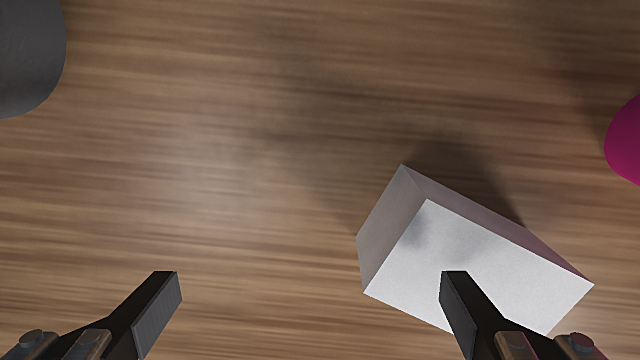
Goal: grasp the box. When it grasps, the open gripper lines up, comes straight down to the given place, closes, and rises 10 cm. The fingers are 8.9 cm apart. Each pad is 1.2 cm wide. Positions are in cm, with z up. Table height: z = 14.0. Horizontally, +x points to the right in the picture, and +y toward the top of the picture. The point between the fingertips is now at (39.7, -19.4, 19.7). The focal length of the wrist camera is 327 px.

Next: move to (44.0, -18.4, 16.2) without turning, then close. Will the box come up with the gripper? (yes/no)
no
